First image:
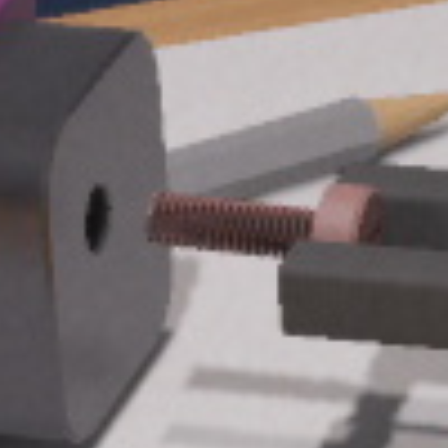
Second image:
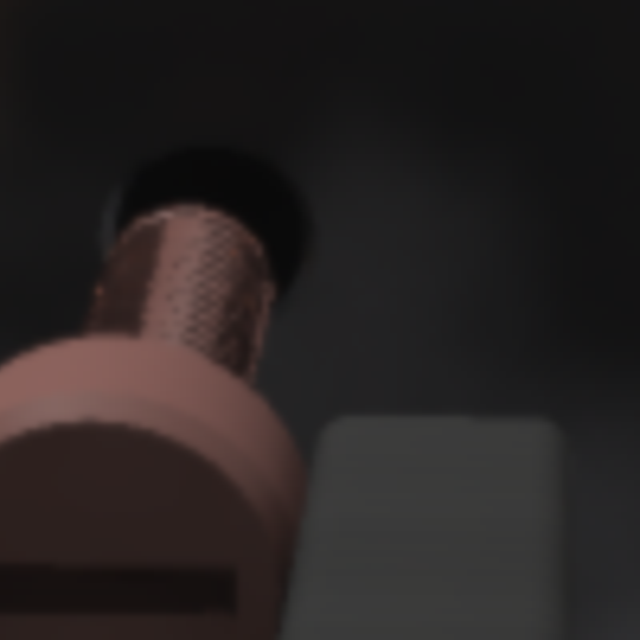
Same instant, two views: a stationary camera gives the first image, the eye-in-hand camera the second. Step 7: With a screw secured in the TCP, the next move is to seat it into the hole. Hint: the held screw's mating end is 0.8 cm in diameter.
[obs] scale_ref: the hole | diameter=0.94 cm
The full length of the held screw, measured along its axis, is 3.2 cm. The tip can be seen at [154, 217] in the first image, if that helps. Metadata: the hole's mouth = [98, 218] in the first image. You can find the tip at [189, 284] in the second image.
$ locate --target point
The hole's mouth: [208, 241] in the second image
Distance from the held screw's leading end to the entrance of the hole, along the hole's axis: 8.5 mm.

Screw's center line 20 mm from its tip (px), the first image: [289, 232]
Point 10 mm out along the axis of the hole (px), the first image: [164, 224]
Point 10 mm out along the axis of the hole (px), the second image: [186, 312]
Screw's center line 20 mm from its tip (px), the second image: [135, 461]
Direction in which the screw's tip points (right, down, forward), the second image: [-0.01, -0.29, 0.96]
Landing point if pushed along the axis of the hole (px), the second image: [208, 225]
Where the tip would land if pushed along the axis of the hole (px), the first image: [97, 212]
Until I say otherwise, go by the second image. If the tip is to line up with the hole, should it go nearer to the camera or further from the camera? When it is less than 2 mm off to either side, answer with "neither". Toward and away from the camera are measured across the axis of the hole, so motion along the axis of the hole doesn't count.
neither
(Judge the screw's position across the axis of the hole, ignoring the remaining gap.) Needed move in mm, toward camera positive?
-0.8 mm
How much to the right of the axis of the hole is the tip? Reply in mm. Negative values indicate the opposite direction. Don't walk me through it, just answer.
-0.3
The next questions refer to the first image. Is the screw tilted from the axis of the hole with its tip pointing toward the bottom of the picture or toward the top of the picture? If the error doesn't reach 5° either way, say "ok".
ok
